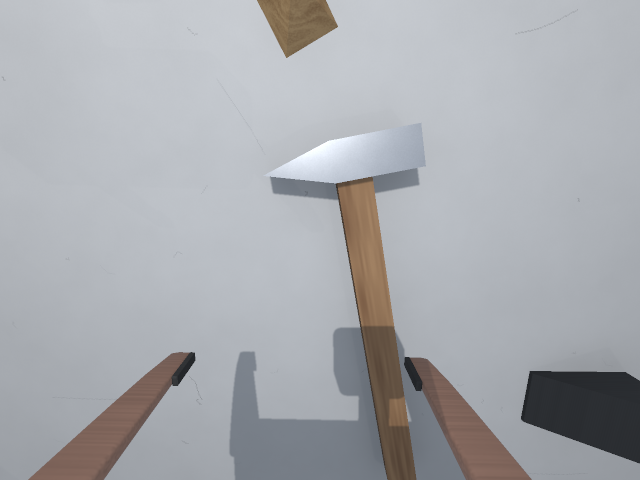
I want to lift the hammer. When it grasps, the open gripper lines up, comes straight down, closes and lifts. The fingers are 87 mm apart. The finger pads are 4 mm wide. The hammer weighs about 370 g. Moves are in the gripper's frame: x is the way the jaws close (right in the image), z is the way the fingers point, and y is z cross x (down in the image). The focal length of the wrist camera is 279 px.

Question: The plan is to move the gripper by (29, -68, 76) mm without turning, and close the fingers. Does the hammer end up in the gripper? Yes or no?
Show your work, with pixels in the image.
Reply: Open fingertips: (286, 187) and (423, 191)
Their height above the table: 7 mm
Way in: clear.
The fingers overlap it by 11 mm from their tips.
Width at the pads: 21 mm
Once gripped, the pads press on it about 10° from head-on.
Weight: about 370 g
Center of mass: (359, 190), 1 mm horizontally from the middle of where it's gripped
The pads can hold that.
Answer: Yes

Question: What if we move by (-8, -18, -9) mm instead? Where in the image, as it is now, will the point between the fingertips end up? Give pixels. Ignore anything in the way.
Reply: (278, 329)

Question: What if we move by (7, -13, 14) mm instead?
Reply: (318, 314)

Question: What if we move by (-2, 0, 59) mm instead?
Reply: (302, 300)

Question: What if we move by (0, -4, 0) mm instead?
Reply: (300, 349)
